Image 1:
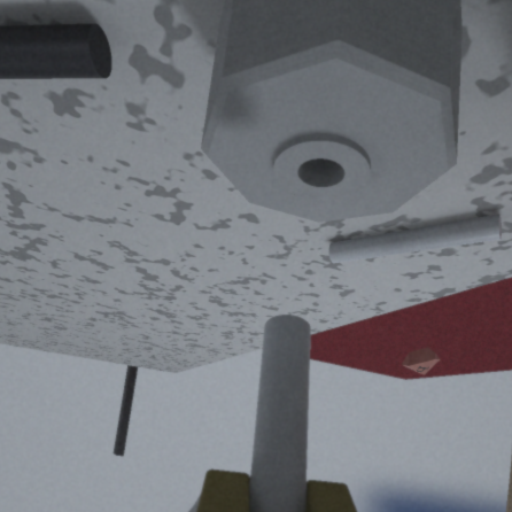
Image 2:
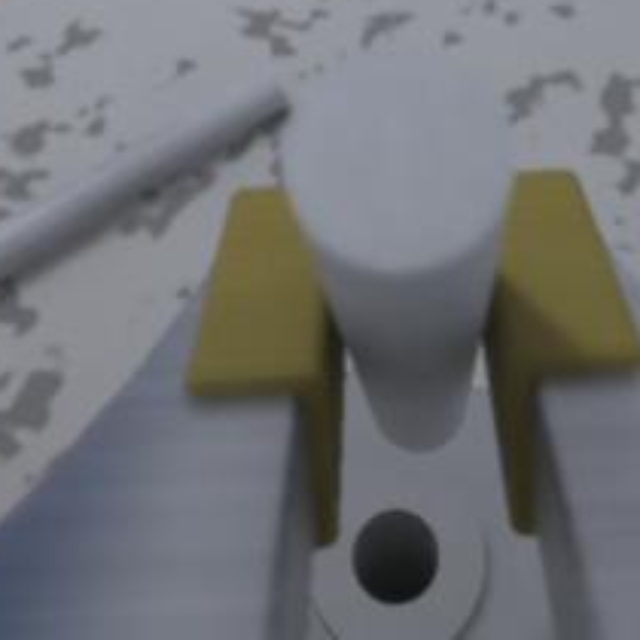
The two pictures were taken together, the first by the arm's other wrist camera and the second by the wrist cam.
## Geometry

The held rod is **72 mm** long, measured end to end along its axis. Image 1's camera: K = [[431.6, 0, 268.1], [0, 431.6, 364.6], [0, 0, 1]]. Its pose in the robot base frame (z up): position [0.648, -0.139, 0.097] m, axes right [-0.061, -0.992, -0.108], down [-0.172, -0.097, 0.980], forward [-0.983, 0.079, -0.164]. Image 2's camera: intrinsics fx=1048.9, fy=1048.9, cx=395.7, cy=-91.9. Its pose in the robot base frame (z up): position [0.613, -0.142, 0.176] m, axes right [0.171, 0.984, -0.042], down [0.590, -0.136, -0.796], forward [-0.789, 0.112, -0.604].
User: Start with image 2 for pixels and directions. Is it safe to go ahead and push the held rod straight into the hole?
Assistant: Not yet. Swing the held rod's rear end 20 deg further from the camera, pivoting on its tip. Move the held rod 4 mm to the left. Then slide it straight in.
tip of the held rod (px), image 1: x=287, y=328
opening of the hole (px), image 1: x=321, y=173
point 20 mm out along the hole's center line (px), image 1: x=312, y=257
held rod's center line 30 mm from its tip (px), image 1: x=278, y=468
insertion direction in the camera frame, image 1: [0.11, -0.98, 0.16]
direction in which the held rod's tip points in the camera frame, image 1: [0.07, -0.86, 0.50]
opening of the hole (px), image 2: x=395, y=555
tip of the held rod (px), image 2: x=419, y=397
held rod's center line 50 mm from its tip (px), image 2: x=409, y=278
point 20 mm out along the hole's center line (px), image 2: x=388, y=478
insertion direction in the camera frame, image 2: [0.04, 0.80, 0.60]
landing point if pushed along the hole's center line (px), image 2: x=427, y=552
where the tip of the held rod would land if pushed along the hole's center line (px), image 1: x=304, y=171

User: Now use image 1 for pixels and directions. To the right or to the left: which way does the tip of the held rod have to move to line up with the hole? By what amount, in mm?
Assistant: right, 4 mm
